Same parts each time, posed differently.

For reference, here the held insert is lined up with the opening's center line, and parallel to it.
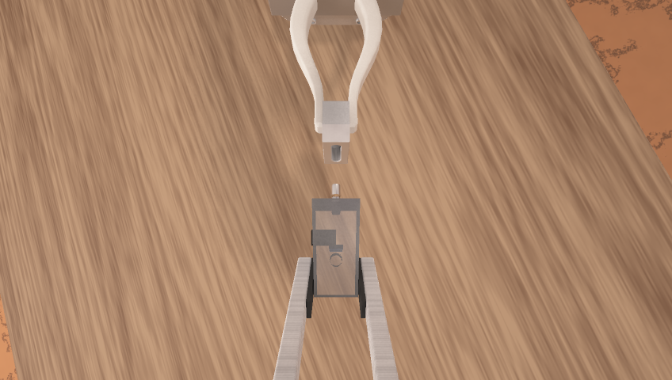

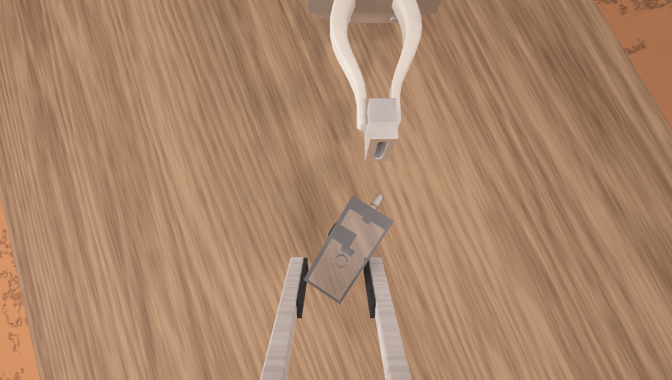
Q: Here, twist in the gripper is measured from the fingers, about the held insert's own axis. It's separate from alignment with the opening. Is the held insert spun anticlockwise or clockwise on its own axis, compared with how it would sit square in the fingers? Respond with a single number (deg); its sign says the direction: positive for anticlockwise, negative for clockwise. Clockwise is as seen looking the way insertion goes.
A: 0
